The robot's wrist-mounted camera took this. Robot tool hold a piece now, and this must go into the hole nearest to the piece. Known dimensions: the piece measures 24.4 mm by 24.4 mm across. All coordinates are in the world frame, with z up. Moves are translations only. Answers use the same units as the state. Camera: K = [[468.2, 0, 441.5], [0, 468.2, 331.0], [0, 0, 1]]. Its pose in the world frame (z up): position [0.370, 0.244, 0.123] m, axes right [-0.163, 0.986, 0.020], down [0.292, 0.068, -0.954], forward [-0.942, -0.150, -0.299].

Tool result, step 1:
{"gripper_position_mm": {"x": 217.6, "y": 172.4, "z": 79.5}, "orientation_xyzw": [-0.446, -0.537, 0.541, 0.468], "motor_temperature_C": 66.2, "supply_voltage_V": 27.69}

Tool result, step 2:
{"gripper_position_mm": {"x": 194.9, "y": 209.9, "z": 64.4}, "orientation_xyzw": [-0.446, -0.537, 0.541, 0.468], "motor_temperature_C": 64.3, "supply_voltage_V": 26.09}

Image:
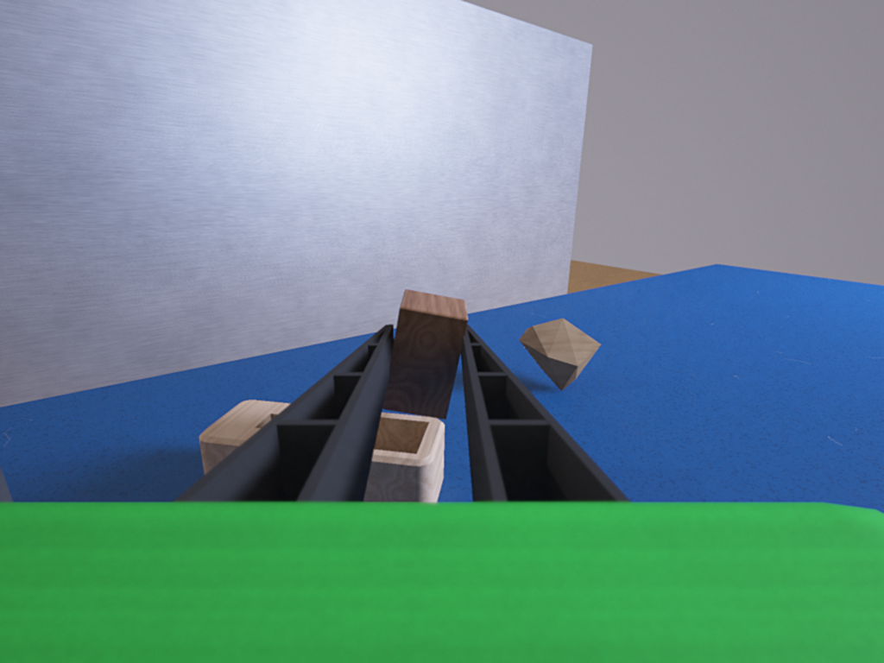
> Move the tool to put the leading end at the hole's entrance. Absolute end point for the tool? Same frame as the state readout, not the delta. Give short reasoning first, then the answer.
Now at {"x": 194.9, "y": 209.9, "z": 64.4}
Move by {"x": 5.6, "y": -8.4, "z": -13.3}
x: 194.9 + 5.6 = 200.5
y: 209.9 - 8.4 = 201.5
z: 64.4 - 13.3 = 51.1
=> {"x": 200.5, "y": 201.5, "z": 51.1}

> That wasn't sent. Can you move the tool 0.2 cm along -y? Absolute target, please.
{"x": 194.9, "y": 207.9, "z": 64.4}

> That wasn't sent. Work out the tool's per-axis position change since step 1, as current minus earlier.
{"x": -22.7, "y": 37.5, "z": -15.1}
